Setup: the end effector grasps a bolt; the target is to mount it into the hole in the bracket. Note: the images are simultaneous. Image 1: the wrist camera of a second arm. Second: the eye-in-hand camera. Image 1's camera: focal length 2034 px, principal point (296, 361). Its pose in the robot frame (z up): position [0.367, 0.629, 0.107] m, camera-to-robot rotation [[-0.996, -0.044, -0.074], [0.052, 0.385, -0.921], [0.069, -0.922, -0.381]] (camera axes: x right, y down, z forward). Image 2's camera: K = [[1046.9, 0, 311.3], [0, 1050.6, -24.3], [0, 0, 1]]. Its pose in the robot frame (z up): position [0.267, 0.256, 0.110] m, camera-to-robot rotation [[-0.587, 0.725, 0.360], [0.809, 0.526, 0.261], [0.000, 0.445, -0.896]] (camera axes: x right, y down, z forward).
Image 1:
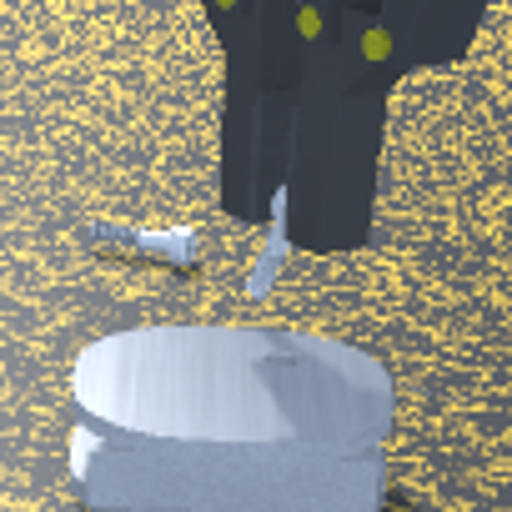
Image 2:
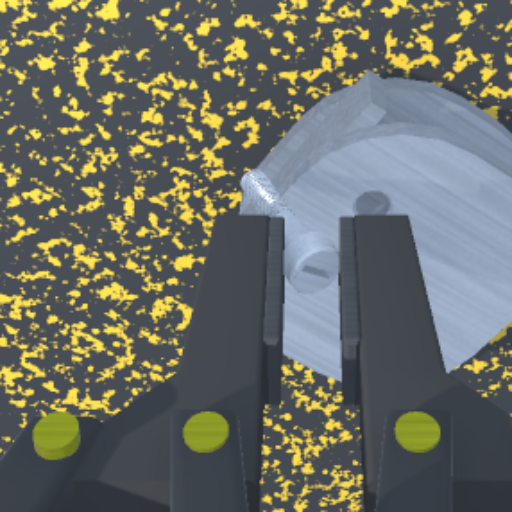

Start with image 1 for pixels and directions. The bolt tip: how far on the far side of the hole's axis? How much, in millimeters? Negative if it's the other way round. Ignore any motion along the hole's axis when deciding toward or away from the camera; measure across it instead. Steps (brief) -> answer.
Image 1: tip at (256, 290), hole at (283, 358)
Image 2: tip at (252, 179), hole at (372, 207)
Let g be the gap along the axis, d the offset away from image 1's camera, and s the offset to the right in image 1
s ≈ -5.2 mm
In image 1 it looks 11.2 mm out along the axis: 0.92 g + 0.38 d = 11.2
In image 2 it looks -5.2 mm out along the axis: 0.63 g - 0.55 d - 0.55 s = -5.2
Solving: g = 4.2 mm, d = 19.4 mm
Answer: 19.4
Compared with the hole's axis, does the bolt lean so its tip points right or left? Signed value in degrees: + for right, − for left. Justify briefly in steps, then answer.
Tip at (256, 290)
10 mm back along its center line: (276, 248)
If it were straight, that would be at (260, 235)
The difference has a component of 16.7 px right
At about 5.97 px/mm, that's 16.7 / 5.97 = 2.8 mm
Its back end leans asin(2.8 / 10) = 16° that way, so its tip points left
Answer: -16
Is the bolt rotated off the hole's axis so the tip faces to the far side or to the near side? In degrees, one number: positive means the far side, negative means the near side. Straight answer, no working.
21
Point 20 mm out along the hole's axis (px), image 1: (291, 242)
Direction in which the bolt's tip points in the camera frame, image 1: [-0.34, 0.68, 0.65]
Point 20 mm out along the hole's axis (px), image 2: (380, 300)
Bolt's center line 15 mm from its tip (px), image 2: (296, 241)
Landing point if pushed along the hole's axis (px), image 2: (254, 162)
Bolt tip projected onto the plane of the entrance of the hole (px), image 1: (255, 313)
